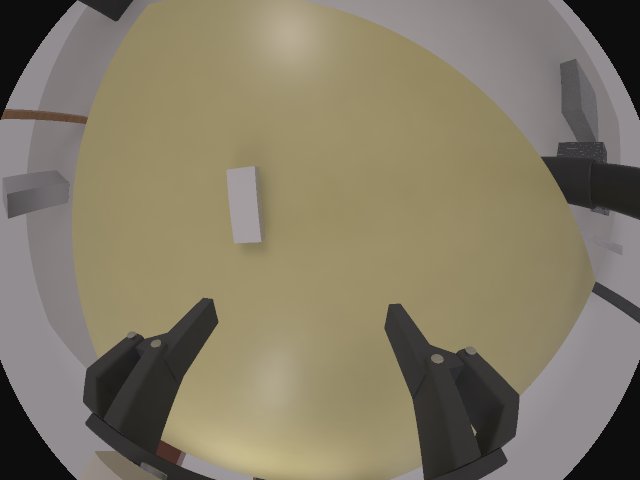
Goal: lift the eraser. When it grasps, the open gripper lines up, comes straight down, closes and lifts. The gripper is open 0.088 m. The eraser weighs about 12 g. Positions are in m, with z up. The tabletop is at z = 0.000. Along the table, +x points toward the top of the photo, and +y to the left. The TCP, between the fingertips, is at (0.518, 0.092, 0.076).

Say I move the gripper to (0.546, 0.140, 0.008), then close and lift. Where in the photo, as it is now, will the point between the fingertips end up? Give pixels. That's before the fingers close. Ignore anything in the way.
(243, 231)

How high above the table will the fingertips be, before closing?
0.008 m

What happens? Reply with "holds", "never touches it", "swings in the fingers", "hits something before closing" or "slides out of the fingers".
holds

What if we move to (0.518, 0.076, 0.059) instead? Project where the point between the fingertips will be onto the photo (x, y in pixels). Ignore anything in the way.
(329, 300)

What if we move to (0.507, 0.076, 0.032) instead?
(328, 292)

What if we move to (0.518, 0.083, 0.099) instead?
(316, 350)

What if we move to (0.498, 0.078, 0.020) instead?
(323, 295)

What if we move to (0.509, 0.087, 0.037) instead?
(311, 293)

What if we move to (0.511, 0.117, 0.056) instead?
(260, 305)

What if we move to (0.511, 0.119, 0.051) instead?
(259, 301)

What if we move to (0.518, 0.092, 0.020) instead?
(305, 272)
